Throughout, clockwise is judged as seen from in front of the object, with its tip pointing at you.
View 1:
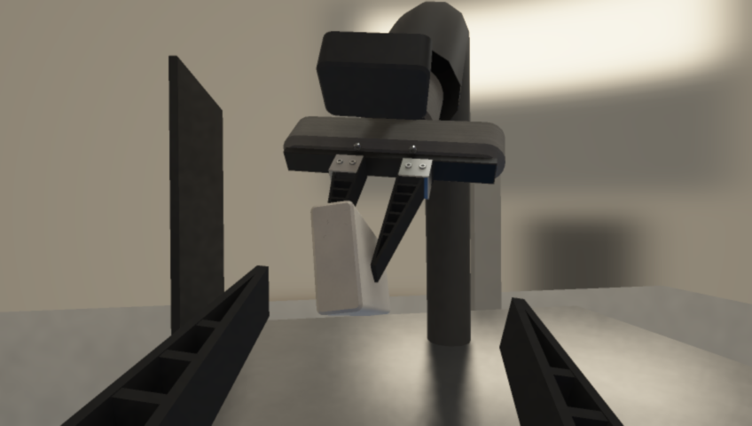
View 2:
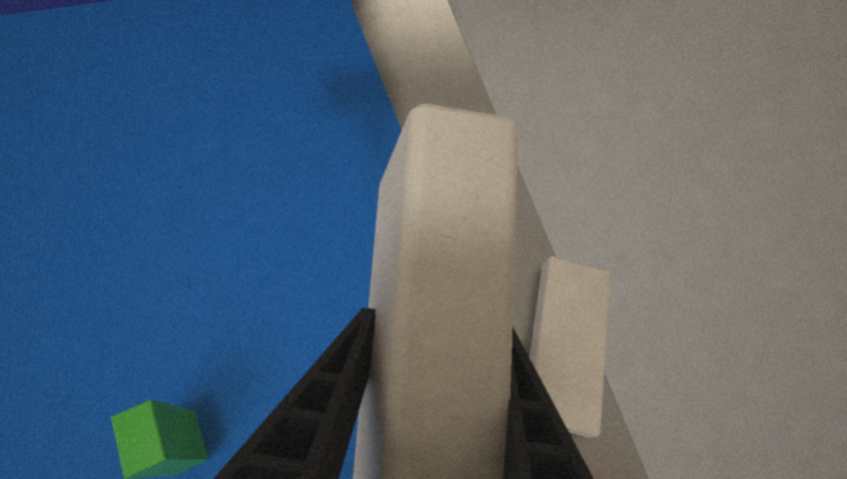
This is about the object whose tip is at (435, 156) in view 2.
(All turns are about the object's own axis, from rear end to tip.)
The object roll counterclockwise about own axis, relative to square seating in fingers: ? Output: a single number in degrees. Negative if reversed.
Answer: +14
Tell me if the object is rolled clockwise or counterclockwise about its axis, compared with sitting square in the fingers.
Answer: Counterclockwise
